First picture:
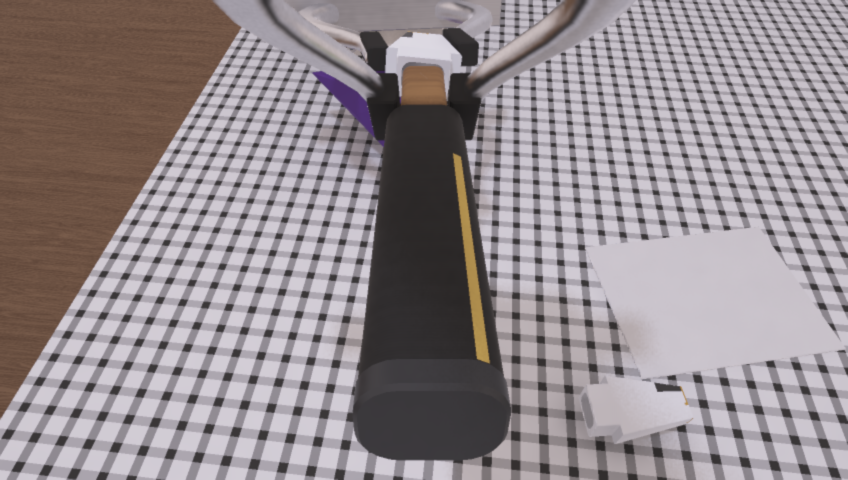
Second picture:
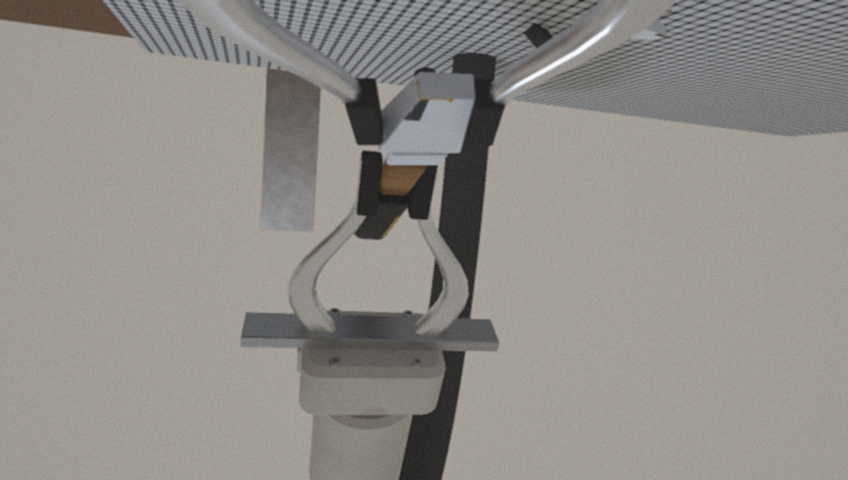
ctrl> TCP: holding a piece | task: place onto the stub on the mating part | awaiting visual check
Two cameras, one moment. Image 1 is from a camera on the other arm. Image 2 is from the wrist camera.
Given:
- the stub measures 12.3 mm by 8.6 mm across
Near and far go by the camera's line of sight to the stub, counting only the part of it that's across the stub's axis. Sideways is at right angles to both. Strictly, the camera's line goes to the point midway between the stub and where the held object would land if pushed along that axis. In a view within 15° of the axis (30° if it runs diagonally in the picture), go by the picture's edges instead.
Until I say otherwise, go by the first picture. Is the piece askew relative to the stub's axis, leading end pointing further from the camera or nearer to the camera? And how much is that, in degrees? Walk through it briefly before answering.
Leading end at x=422, y=78
30 mm back along its center line: x=423, y=49
If it were straight, that would be at x=421, y=49
The difference has a component of 0.9 px further from the camera
At about 2.84 px/mm, that's 0.9 / 2.84 = 0.3 mm
Its rear end leans asin(0.3 / 30) = 1° that way, so its leading end points nearer to the camera
=> 1 deg nearer
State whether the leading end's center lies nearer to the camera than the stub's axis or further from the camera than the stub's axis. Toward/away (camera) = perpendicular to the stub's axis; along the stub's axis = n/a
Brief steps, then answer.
The first picture: leading end at x=422, y=78, stub at x=423, y=78
The second picture: leading end at x=412, y=144, stub at x=410, y=153
Let g be the gap along the axis, d the offset away from the first picture's camera, and s the offset to the right in the first picture
s ≈ -0.2 mm
In the first picture it looks -0.1 mm out along the axis: 0.34 g - 0.94 d = -0.1
In the second picture it looks 2.6 mm out along the axis: 0.36 g + 0.85 d + 0.39 s = 2.6
Solving: g = 3.9 mm, d = 1.5 mm
=> further
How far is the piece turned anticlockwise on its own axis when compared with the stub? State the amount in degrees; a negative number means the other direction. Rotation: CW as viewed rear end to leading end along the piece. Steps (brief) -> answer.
Across its leading end, its midline runs from x=395, y=75 to x=449, y=81
Matched to the stub, that would run from x=395, y=78 to x=449, y=78
So it's rolled about 5° anticlockwise
=> 5
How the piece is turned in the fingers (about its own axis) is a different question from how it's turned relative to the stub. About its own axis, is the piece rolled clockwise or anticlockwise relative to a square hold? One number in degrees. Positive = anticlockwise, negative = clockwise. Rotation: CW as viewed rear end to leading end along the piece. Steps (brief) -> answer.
Across its leading end, its midline runs from x=395, y=75 to x=449, y=81
Square in the fingers, that would run from x=395, y=77 to x=449, y=78
So it's rolled about 4° anticlockwise
=> 4
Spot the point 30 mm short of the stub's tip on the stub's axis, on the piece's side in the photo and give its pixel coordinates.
x=422, y=48
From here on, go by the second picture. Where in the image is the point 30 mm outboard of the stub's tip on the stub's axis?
x=431, y=116
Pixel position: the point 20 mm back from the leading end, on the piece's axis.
x=427, y=119
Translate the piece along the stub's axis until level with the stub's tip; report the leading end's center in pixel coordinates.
x=410, y=148
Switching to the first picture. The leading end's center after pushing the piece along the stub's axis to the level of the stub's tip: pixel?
x=422, y=83
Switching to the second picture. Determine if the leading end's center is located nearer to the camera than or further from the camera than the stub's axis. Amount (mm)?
1.3 mm further
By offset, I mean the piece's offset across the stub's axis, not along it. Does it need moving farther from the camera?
No.
